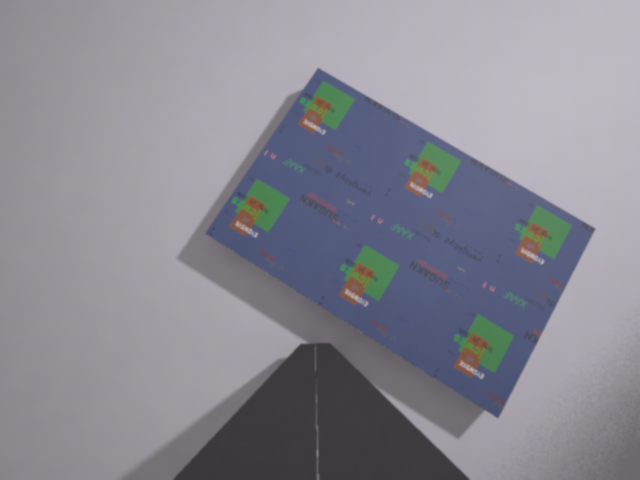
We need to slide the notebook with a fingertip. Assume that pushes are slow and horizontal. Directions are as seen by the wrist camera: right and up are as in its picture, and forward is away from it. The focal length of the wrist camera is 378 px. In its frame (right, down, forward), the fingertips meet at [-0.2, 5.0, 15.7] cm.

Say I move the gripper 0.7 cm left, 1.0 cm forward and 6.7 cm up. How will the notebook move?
It slides, and turns clockwise by about 30° (seen from above).

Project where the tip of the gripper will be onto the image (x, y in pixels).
[299, 203]

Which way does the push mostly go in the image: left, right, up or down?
up

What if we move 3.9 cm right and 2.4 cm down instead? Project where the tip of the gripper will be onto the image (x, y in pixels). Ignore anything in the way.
[409, 419]

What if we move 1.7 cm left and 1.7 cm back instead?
[269, 375]

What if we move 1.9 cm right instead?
[361, 361]
